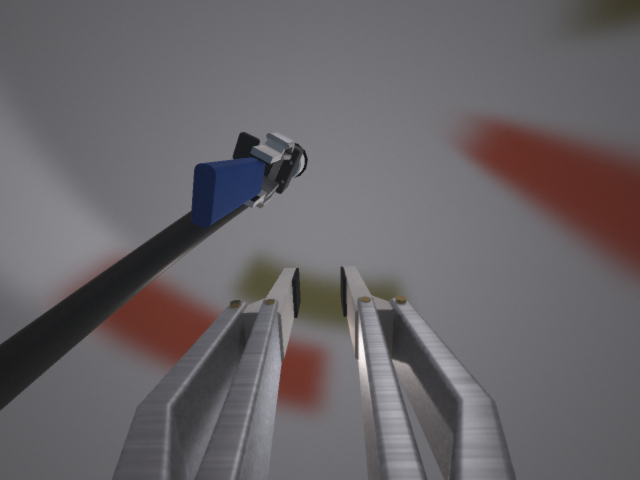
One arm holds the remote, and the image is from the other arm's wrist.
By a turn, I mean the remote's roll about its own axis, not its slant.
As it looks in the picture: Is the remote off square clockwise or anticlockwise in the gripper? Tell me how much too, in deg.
anticlockwise, 12 degrees

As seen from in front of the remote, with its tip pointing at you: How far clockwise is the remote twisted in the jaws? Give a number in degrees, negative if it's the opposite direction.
-12
